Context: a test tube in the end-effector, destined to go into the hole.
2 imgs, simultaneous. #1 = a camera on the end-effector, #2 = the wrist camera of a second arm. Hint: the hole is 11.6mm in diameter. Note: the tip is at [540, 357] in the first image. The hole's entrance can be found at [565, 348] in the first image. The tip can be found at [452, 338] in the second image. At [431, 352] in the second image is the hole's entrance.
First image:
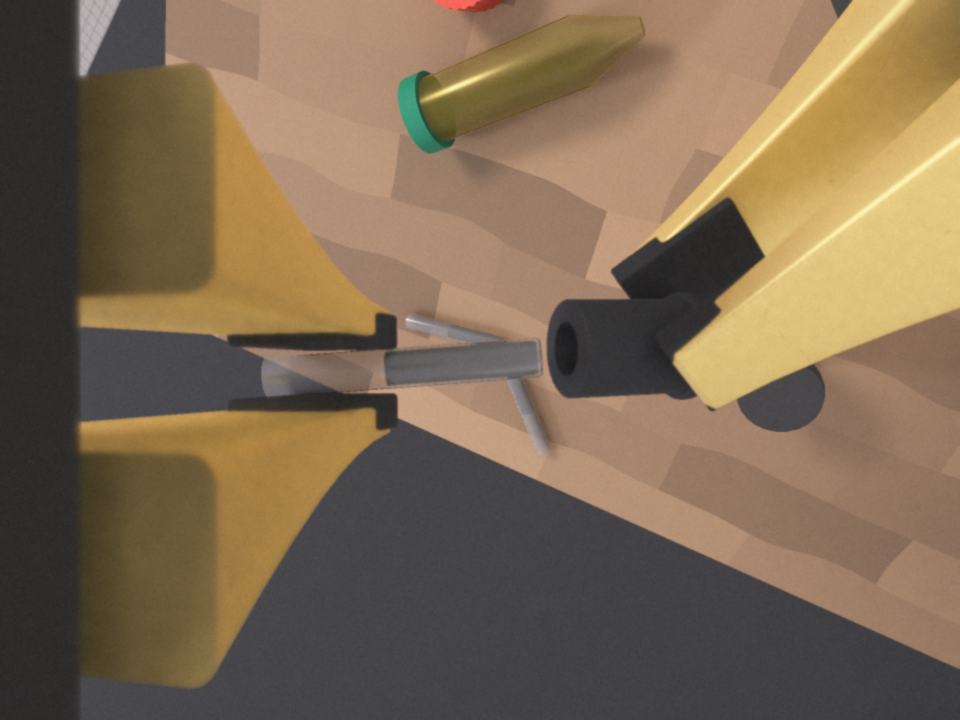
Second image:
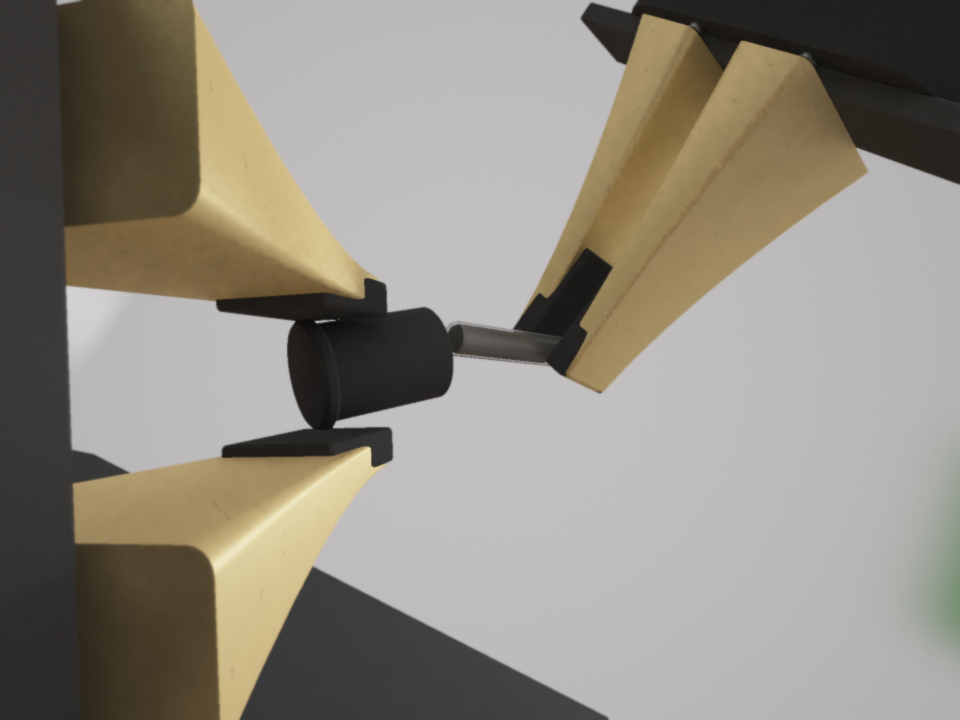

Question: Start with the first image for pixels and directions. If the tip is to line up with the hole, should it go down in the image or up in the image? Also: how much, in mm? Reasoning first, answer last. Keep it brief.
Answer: Tip at [540, 357], hole at [565, 348]
Gap along the axis ≈ 6.5 mm
Pushed straight in, it lands at [569, 356]
Its miss has a component of 7.6 px down in the image
Scale that way ≈ 4.76 px/mm
Offset = 7.6 / 4.76 = 1.6 mm
=> 1.6 mm up

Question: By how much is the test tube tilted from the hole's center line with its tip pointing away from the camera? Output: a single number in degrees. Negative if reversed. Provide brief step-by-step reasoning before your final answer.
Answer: If it were straight, the test tube would be seen about 67° from end-on
It's seen about 85° from end-on
Its back end leans 85 - 67 = 18° away from the camera, so its tip points towards the camera
=> -18

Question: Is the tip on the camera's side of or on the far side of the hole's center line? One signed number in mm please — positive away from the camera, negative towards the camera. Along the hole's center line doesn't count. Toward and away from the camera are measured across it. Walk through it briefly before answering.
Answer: The first image: tip at [540, 357], hole at [565, 348]
The second image: tip at [452, 338], hole at [431, 352]
Let g be the gap along the axis, d the offset away from the first image's camera, and s the offset downward in the first image
s ≈ 1.6 mm
In the first image it looks 5.1 mm out along the axis: 0.9 g + 0.43 d = 5.1
In the second image it looks -2.3 mm across the axis (down is positive): 0.81 d - 0.58 s = -2.3
Solving: g = 6.5 mm, d = -1.7 mm
=> -1.7

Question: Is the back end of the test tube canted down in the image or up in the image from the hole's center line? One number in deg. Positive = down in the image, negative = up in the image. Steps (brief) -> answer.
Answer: Tip at [540, 357]
50 mm back along its center line: [298, 375]
If it were straight, that would be at [288, 364]
The difference has a component of 12.3 px down in the image
At about 5.14 px/mm, that's 12.3 / 5.14 = 2.4 mm
Its back end leans asin(2.4 / 50) = 3° that way, so its tip points up in the image
=> 3
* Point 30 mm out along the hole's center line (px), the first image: [427, 352]
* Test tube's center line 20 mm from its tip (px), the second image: [511, 345]
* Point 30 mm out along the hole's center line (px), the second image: [535, 332]
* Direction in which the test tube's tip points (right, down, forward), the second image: [-0.72, -0.08, -0.69]
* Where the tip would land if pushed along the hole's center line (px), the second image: [428, 342]

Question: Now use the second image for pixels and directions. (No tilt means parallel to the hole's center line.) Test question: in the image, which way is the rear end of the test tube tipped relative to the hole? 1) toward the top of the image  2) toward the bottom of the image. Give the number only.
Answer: 2

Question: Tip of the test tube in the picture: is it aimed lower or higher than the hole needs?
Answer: higher
